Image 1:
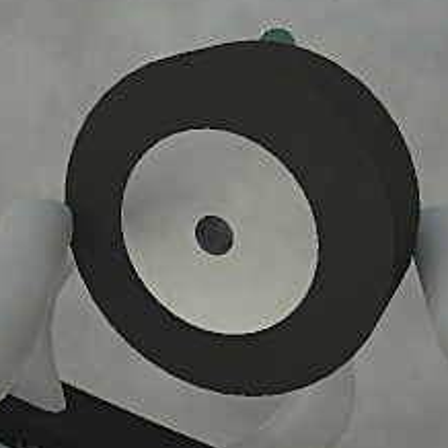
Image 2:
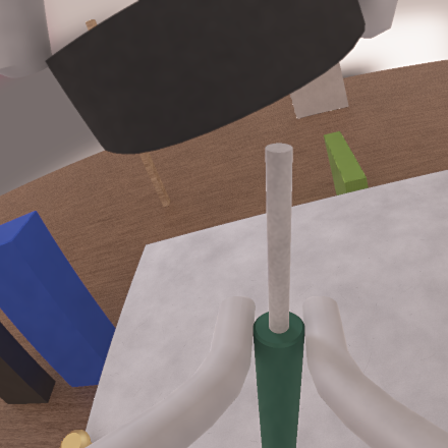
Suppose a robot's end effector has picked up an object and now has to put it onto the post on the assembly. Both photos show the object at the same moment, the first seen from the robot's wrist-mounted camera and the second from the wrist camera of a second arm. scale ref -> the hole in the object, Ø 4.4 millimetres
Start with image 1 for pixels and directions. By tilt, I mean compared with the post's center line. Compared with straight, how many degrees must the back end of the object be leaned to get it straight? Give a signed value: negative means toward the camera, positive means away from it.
+6°
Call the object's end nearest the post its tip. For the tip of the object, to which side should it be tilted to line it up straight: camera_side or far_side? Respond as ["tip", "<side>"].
["tip", "camera_side"]
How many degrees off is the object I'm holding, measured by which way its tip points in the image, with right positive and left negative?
22°
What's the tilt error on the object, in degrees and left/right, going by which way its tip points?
22° right
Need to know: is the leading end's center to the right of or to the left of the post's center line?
left
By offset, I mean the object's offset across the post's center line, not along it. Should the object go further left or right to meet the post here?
right
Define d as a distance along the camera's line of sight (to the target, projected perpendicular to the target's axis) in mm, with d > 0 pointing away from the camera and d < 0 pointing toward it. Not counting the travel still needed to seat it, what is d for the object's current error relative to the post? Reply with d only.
-2
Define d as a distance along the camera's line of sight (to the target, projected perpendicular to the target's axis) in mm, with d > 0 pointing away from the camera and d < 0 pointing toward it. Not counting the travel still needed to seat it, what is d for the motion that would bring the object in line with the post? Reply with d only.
2
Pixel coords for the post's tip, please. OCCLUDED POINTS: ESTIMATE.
(318, 170)
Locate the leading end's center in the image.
(263, 198)
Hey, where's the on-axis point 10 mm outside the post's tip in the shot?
(326, 193)
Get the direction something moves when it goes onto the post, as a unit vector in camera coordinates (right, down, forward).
[-0.02, -0.21, 0.98]
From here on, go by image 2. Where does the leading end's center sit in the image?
(226, 71)
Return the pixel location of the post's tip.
(278, 147)
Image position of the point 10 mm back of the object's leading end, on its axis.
(194, 4)
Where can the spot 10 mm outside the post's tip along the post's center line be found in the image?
(278, 82)
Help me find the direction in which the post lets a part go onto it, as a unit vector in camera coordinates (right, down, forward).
[0.00, 0.82, 0.57]
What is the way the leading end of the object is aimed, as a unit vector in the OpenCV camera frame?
[0.36, 0.66, 0.66]
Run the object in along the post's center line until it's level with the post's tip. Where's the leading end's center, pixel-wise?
(230, 156)
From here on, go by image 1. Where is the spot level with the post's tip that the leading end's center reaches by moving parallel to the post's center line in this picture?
(261, 169)
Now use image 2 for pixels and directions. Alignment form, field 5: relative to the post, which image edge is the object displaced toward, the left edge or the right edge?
Left edge
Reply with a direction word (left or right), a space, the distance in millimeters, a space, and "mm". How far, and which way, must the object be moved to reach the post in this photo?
right 7 mm
